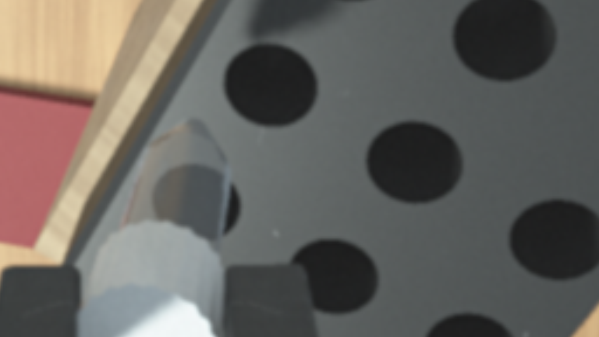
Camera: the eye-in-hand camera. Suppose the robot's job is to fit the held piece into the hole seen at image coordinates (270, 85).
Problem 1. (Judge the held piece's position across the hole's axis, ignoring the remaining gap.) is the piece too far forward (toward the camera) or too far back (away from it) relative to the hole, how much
too far back, 2 mm

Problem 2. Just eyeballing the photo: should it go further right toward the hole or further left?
It should go further right.
